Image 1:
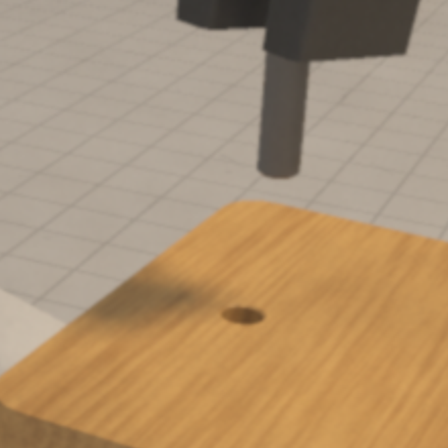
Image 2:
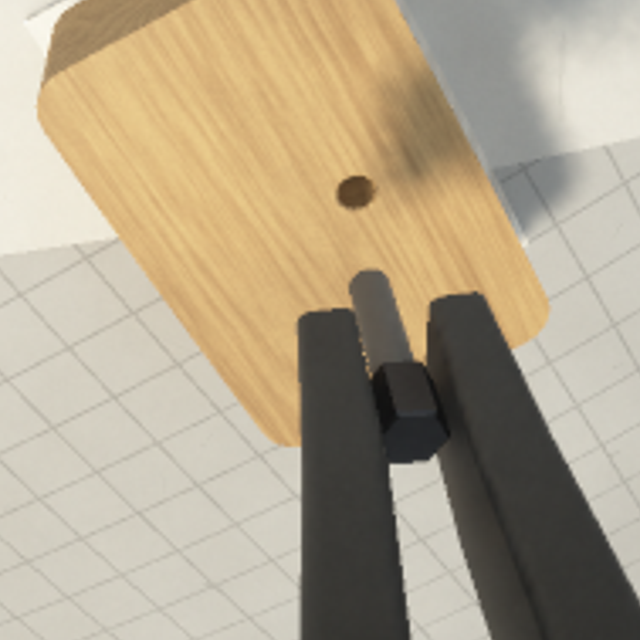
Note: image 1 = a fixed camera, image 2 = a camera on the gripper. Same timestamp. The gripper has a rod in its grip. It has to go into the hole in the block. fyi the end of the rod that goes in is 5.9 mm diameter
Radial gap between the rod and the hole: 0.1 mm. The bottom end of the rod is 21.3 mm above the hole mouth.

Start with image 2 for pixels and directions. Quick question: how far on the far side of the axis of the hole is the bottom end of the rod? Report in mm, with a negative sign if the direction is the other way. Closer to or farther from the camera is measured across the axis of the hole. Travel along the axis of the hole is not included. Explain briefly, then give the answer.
Image 2: tip at [368, 284], hole at [356, 193]
Image 1: tip at [278, 172], hole at [242, 314]
Let g be the gap along the axis, d the offset away from image 2's camera, and s the offset to the right in image 2
s ≈ -2.0 mm
In image 2 it looks 13.0 mm out along the axis: 0.53 g + 0.85 d + 0.01 s = 13.0
In image 1 it looks 19.5 mm out along the axis: 0.9 g + 0.36 d + 0.23 s = 19.5
Solving: g = 21.4 mm, d = 2.0 mm
Final answer: 2.0
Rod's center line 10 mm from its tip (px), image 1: [284, 101]
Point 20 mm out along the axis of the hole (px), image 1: [256, 181]
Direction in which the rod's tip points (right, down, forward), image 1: [-0.02, 0.87, 0.50]
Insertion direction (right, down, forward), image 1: [-0.05, 0.88, 0.48]
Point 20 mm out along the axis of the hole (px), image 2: [377, 264]
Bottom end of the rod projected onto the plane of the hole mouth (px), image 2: [347, 207]
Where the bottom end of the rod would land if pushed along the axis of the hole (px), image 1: [262, 314]
